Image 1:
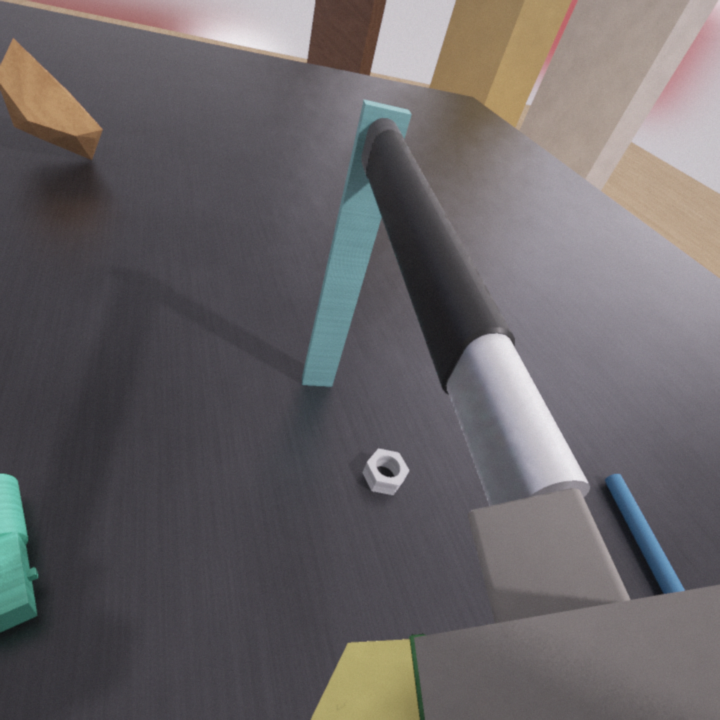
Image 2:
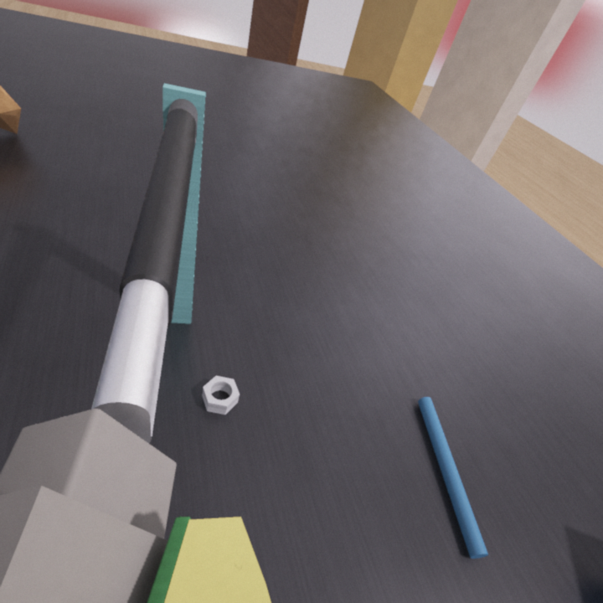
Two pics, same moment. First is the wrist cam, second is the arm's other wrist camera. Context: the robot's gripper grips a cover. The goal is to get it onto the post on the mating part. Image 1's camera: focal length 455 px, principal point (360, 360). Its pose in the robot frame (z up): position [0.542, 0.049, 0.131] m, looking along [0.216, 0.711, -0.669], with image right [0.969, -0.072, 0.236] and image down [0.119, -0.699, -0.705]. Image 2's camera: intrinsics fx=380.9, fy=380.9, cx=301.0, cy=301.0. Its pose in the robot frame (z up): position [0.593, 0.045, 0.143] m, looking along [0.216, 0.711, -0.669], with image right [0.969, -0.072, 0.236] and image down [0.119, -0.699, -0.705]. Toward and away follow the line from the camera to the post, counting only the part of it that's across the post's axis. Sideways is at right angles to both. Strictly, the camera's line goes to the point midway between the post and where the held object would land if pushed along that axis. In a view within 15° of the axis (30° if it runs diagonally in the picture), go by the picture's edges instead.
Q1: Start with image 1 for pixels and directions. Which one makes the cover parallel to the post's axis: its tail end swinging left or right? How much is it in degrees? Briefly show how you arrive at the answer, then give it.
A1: Leading end at (527, 533)
10 mm back along its center line: (556, 617)
If it were straight, that would be at (561, 617)
The difference has a component of 4.9 px left
At about 8.88 px/mm, that's 4.9 / 8.88 = 0.6 mm
Its tail end leans asin(0.6 / 10) = 3° that way, so its leading end points right
=> right, 3 deg
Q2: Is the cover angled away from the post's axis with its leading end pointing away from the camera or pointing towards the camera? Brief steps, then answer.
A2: If it were straight, the cover would be seen about 71° from end-on
It's seen about 68° from end-on
Its tail end leans 71 - 68 = 3° towards the camera, so its leading end points away from the camera
=> away
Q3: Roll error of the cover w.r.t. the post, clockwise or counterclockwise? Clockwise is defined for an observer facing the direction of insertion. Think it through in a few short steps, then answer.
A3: Across its leading end, its midline runs from (478, 543) to (578, 523)
Matched to the post, that would run from (482, 531) to (571, 535)
So it's rolled about 32° counterclockwise
=> counterclockwise
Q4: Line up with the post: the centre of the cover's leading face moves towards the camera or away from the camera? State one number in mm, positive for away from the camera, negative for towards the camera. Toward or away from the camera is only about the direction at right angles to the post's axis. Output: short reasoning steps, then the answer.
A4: Image 1: leading end at (527, 533), post at (542, 511)
Image 2: leading end at (106, 446), post at (122, 428)
Let g be the gap along the axis, d the offset away from image 1's camera, and s the offset to the right in image 1
s ≈ -2.9 mm
In image 1 it looks 2.0 mm out along the axis: 0.93 g + 0.36 d + 0.01 s = 2.0
In image 2 it looks -1.7 mm across the axis (right is positive): 0.74 d + 0.67 s = -1.7
Solving: g = 2.1 mm, d = 0.3 mm
=> -0.3
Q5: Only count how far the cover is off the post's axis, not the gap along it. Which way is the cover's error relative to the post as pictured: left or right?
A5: Left
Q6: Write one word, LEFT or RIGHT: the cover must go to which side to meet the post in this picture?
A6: RIGHT
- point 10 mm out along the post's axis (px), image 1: (578, 591)
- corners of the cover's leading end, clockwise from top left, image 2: (19, 427), (98, 406), (178, 463), (113, 477)
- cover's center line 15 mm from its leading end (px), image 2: (72, 560)
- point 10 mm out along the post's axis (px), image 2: (109, 495)
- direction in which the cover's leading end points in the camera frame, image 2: [-0.07, -0.69, 0.72]
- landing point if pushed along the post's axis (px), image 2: (109, 434)
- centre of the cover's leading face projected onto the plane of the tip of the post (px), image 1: (521, 518)
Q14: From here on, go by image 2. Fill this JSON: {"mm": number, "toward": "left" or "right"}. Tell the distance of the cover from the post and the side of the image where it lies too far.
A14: {"mm": 1.7, "toward": "left"}
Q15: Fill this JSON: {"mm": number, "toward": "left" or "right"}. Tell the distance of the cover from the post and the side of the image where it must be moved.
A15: {"mm": 1.7, "toward": "right"}
